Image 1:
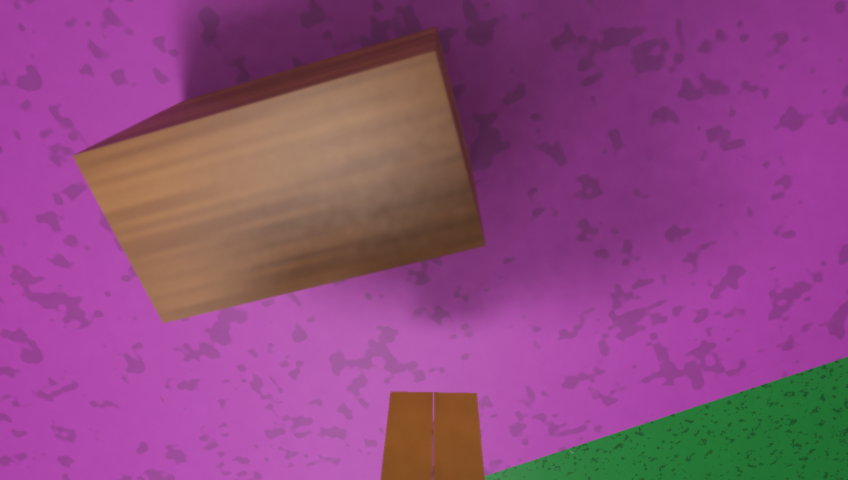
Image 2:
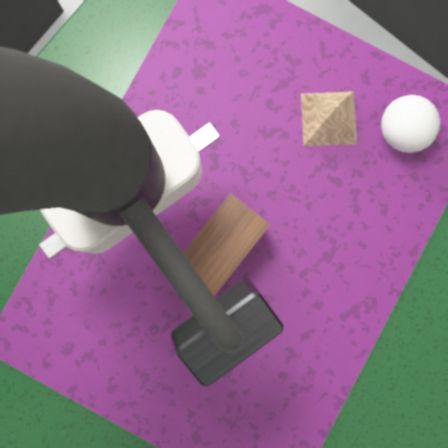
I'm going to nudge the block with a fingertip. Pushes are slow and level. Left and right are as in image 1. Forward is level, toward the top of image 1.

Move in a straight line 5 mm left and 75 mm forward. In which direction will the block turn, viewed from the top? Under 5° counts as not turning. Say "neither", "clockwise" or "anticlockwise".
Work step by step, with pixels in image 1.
The push goes from [433, 424] to [409, 105].
In image 1, it goes mostly up.
The center of mass is at [311, 162]. Projected to the push's height, it's at [296, 184].
The push's line passes right of the center of mass.
Pushing up, right of the center of mass, turns it counterclockwise.
Answer: anticlockwise

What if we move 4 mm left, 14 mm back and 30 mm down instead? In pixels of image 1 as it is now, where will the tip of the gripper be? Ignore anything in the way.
[418, 388]
